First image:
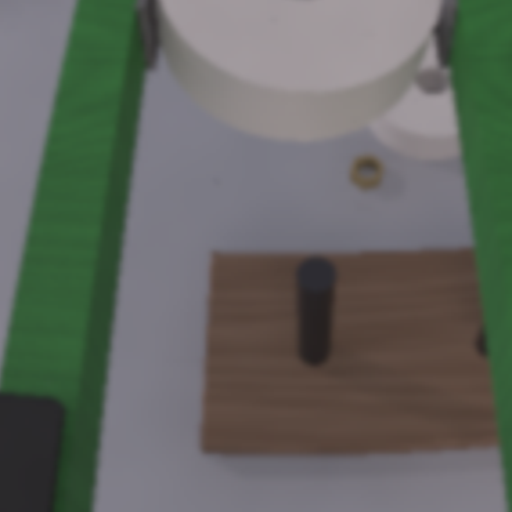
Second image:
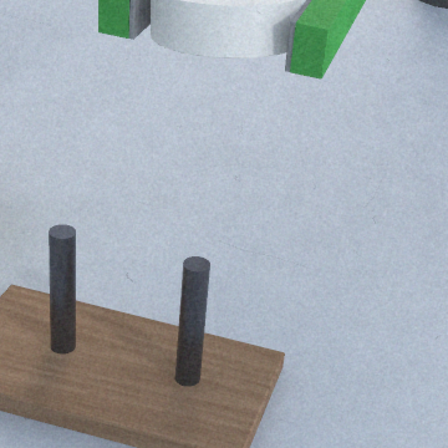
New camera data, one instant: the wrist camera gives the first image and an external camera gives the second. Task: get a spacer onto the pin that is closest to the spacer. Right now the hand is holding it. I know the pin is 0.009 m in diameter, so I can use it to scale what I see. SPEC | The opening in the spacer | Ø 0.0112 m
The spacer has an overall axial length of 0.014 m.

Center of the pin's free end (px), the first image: (316, 273)
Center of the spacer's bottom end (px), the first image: (292, 23)
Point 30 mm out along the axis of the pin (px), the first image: (318, 208)
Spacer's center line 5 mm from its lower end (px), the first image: (295, 4)
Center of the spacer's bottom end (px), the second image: (226, 38)
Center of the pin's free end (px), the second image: (196, 263)
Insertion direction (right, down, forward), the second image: [-0.12, 0.85, 0.52]
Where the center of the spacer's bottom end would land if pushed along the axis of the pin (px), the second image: (206, 273)
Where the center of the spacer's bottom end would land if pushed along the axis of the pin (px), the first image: (295, 257)
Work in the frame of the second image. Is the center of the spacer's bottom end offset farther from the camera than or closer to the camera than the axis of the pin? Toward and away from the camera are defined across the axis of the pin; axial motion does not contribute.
Closer
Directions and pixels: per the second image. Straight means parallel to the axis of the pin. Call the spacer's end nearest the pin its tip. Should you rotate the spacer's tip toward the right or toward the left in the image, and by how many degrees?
Toward the left, 4°
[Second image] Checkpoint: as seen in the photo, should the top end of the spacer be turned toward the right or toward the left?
right
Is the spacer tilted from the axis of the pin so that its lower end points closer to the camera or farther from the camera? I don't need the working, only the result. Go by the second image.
Closer
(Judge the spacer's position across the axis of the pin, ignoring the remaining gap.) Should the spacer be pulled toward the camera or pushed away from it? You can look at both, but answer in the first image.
pulled
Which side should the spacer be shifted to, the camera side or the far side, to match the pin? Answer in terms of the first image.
The camera side, 4.1 mm.
